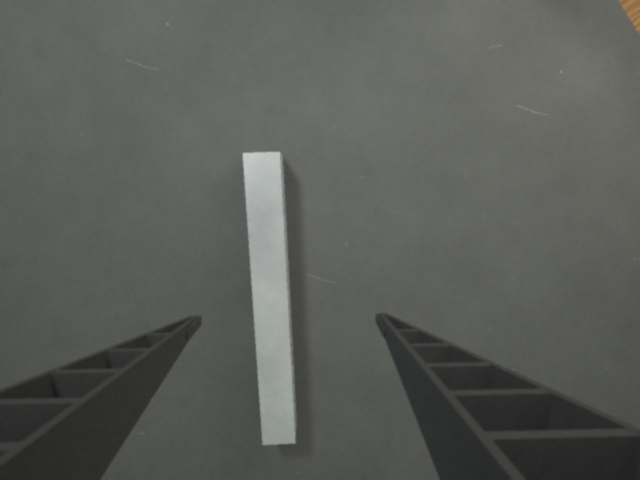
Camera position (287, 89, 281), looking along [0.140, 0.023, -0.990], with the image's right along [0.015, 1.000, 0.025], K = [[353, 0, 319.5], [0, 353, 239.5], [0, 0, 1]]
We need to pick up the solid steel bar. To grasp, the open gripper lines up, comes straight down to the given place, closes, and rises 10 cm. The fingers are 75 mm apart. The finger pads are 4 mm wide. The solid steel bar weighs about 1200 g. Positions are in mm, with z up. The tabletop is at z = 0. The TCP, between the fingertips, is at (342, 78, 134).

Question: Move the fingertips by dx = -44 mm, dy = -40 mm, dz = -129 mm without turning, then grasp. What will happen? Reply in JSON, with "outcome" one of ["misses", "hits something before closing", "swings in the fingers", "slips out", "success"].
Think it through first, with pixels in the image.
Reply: Open fingertips: (197, 206) and (294, 205)
Their height above the table: 6 mm
Way in: clear.
The fingers overlap it by 21 mm from their tips.
Width at the pads: 26 mm
Once gripped, the pads press on it about 5° from head-on.
Weight: about 1200 g
Center of mass: (272, 301), 74 mm horizontally from the middle of where it's gripped
That's more twist than the pads can resist.
Answer: {"outcome": "swings in the fingers"}
